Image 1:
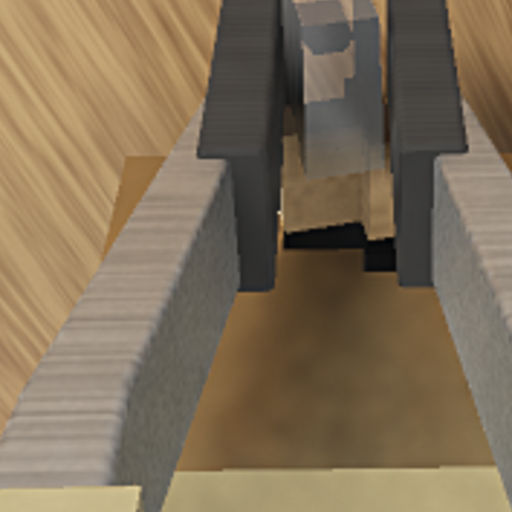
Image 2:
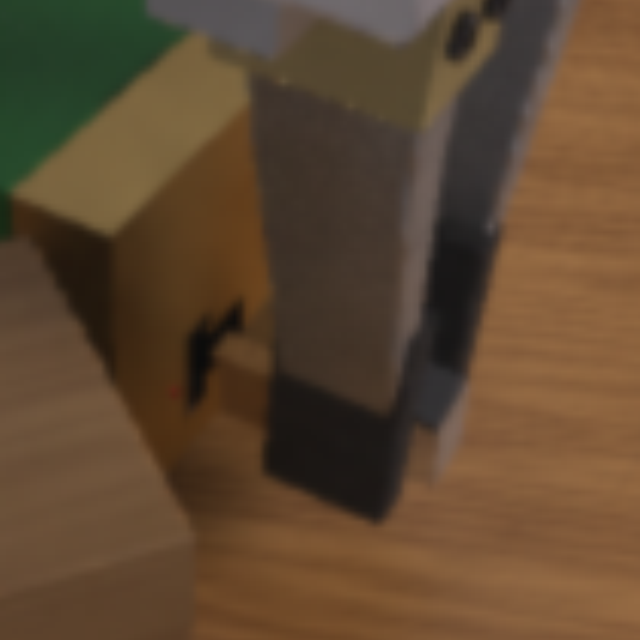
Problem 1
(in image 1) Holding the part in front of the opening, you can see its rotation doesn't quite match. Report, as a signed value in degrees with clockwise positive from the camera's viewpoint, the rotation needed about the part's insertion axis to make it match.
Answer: +12 degrees

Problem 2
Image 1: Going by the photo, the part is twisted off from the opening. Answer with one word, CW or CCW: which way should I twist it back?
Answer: CW

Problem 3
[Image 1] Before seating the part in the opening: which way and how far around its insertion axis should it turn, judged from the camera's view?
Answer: clockwise 12°

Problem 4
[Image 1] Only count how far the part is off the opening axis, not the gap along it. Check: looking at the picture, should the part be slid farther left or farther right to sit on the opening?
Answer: Farther right
